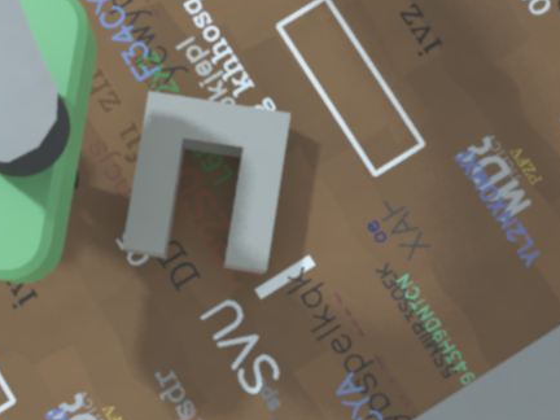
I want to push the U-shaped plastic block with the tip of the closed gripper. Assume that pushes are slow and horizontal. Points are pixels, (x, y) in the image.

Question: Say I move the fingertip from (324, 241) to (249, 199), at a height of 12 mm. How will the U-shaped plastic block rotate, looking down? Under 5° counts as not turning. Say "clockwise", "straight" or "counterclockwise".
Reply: straight
